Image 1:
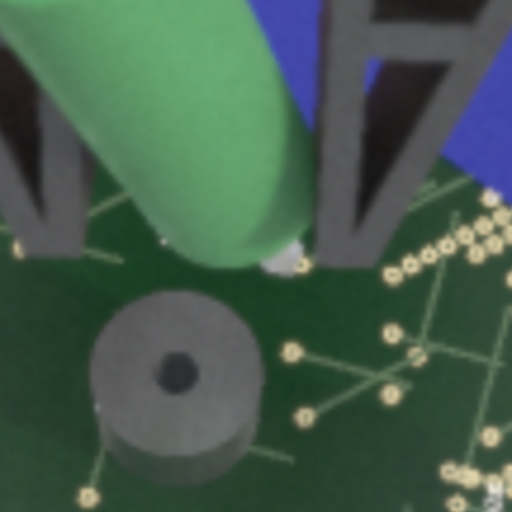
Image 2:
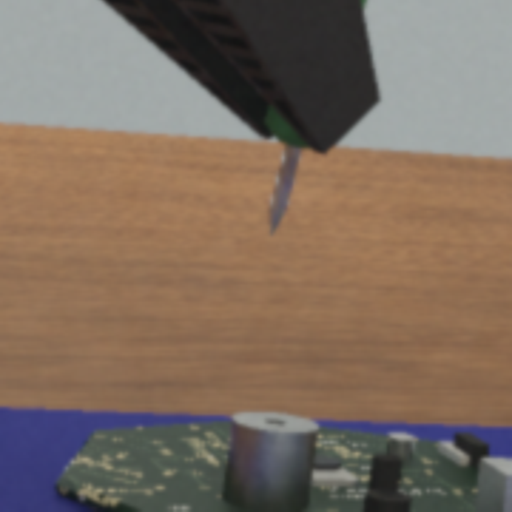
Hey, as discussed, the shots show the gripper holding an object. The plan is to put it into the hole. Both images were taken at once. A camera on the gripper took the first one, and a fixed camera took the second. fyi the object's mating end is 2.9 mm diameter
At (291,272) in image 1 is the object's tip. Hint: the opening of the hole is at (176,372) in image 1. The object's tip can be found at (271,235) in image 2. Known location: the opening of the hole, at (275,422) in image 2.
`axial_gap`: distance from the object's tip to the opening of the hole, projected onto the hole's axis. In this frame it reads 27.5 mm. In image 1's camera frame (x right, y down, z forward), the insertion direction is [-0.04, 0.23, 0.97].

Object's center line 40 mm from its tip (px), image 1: (138,30)
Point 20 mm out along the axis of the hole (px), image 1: (172,301)
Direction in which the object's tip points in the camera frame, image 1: [0.19, 0.24, 0.95]
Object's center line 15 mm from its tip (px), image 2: (293,146)
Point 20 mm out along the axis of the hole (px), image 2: (292,292)
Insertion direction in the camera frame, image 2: [-0.12, 0.99, -0.11]
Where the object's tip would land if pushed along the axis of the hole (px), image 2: (248,410)
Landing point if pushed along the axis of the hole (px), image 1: (278,374)

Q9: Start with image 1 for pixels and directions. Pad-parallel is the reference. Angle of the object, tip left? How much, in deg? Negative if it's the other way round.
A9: -13.2

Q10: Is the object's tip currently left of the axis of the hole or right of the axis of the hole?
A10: Right

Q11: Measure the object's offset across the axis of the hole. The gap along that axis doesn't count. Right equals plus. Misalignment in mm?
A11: 8.1 mm

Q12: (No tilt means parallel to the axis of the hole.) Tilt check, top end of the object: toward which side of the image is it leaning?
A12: Left

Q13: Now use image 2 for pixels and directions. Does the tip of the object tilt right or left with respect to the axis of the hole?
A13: Left

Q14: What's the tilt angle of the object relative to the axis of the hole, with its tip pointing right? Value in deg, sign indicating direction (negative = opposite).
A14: -6.9
